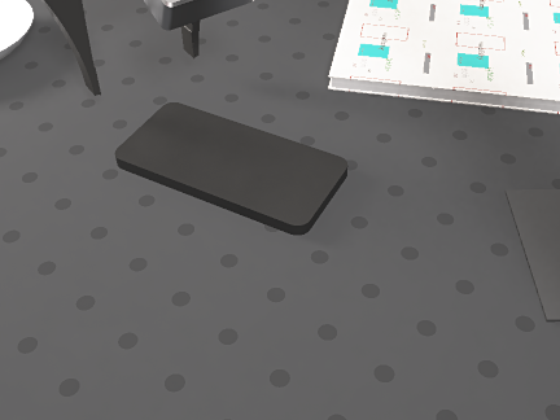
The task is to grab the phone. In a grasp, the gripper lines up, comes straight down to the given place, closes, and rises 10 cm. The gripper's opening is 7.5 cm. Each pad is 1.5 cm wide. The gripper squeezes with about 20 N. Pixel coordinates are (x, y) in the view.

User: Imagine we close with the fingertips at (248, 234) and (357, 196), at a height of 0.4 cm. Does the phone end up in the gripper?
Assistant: No
